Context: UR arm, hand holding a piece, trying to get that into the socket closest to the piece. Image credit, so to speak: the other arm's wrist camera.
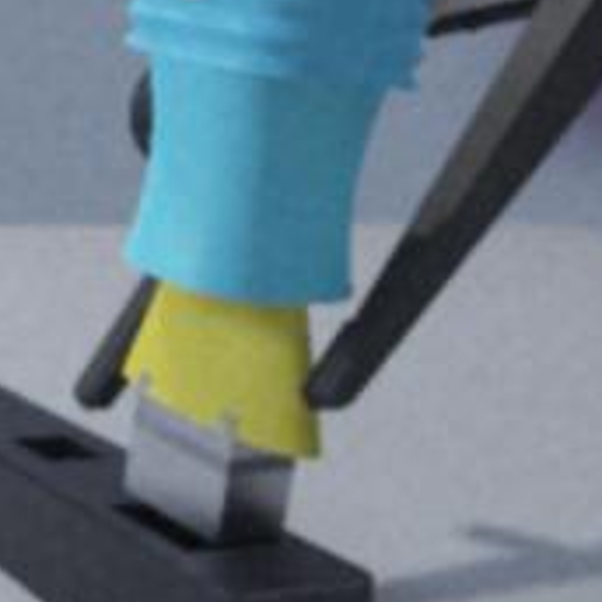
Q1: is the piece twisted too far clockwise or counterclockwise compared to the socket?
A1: counterclockwise
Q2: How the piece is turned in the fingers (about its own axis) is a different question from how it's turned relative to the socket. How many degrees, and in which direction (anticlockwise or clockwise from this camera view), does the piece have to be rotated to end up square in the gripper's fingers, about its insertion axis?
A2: 9°, anticlockwise
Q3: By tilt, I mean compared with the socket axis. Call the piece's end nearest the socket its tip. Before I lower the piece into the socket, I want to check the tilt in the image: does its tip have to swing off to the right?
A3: Yes
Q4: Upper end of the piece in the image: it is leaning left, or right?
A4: right
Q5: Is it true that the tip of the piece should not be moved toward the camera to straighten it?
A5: No
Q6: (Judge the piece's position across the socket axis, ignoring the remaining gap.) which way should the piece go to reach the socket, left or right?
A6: left
